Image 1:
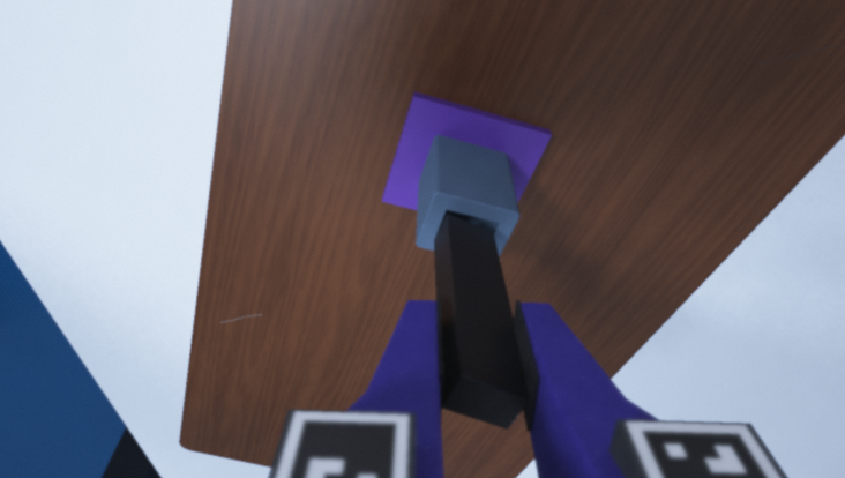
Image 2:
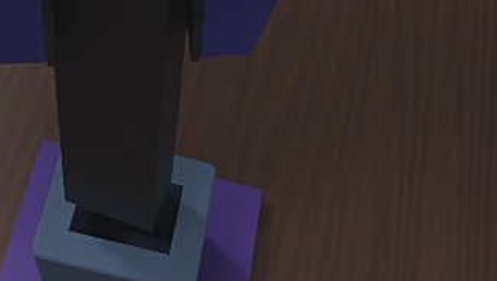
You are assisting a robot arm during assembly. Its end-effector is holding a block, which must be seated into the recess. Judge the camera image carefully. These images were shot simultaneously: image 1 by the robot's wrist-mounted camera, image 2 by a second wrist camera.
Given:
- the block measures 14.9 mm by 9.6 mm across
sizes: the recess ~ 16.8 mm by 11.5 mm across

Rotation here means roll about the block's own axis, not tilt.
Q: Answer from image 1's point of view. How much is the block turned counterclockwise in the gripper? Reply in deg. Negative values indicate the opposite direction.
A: -22.8
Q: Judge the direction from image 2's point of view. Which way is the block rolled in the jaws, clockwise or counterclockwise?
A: Clockwise
